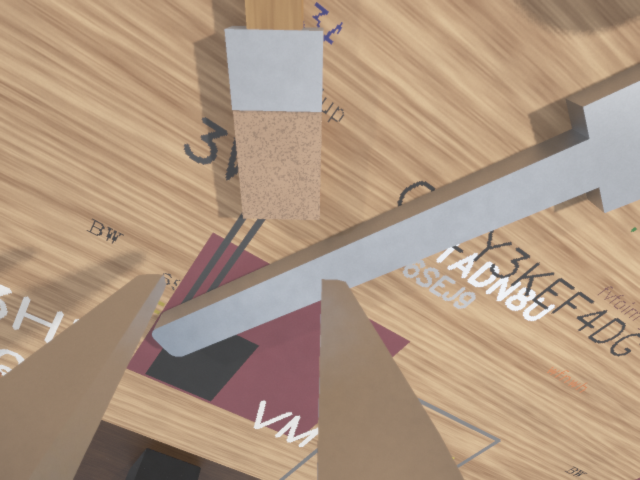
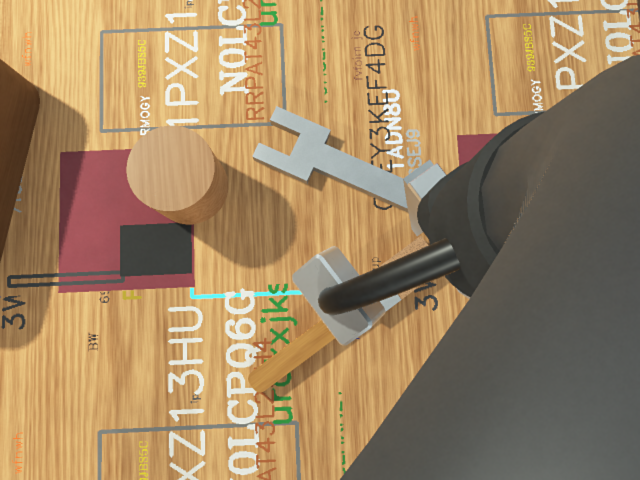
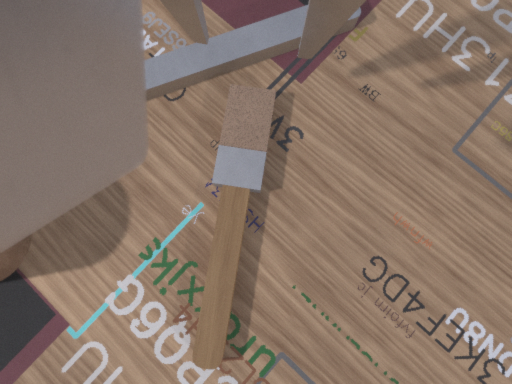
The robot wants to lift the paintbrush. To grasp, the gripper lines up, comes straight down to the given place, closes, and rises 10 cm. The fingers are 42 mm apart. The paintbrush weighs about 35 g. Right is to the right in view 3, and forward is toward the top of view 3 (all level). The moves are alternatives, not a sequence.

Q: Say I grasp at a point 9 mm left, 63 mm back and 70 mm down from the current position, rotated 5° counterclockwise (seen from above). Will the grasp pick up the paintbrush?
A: Yes

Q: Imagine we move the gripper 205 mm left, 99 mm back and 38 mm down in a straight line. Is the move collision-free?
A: No

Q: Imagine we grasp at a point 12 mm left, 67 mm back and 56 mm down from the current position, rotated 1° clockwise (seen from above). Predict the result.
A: The fingers miss it, and close on air.

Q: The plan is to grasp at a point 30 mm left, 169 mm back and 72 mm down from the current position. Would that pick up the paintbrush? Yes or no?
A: No

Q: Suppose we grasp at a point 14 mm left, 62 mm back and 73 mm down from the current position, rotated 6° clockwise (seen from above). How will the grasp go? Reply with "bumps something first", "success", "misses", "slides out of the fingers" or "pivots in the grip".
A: success

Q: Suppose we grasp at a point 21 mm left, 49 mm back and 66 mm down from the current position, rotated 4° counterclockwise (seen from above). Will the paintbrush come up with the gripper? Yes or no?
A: No
